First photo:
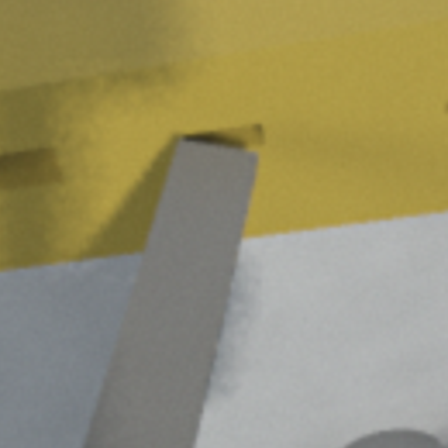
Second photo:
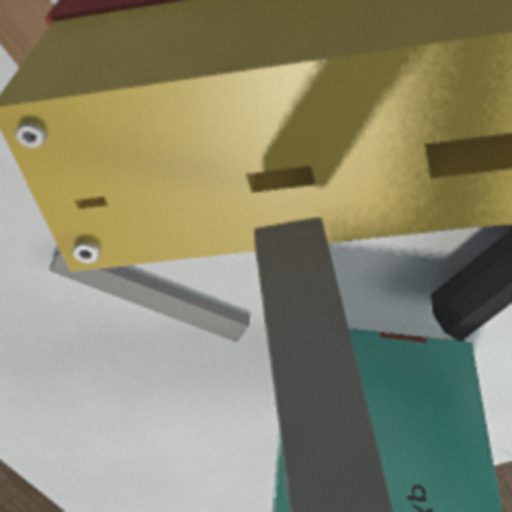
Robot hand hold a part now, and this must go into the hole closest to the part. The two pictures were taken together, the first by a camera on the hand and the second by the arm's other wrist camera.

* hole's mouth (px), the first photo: [224, 140]
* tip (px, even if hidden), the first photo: [218, 154]
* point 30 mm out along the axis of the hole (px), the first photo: [242, 311]
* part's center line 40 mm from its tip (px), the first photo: [157, 383]
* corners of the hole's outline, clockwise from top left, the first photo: [183, 135], [261, 123], [264, 145], [187, 156]
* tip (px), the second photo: [287, 227]
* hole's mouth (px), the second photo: [280, 179]
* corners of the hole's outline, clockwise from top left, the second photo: [245, 173], [311, 165], [316, 185], [251, 193]
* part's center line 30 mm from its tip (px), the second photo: [329, 455]
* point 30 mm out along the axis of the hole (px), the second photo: [259, 372]
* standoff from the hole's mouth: 6.3 mm
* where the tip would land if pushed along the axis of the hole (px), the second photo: [290, 195]
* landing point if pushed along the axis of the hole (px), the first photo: [215, 122]
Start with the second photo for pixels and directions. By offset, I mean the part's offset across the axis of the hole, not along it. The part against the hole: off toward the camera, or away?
away
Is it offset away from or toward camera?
Away
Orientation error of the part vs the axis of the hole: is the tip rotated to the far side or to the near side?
near side
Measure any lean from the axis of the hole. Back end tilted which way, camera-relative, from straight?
Away from the camera.
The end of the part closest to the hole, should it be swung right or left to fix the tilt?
It should be swung right.
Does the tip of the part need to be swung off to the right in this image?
Yes.
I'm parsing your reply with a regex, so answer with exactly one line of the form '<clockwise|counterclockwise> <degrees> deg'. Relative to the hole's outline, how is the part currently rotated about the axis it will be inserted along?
clockwise 11.8 deg
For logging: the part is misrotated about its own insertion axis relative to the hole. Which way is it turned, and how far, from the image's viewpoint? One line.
clockwise 11.8 degrees
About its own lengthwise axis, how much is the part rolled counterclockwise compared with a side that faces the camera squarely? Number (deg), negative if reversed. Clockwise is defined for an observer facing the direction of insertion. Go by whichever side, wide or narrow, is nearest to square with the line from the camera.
-6.0
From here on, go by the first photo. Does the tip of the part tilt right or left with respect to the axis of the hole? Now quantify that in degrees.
right, 13.2°
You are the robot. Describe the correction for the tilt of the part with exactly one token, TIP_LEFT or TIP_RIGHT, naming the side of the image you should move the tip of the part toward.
TIP_LEFT
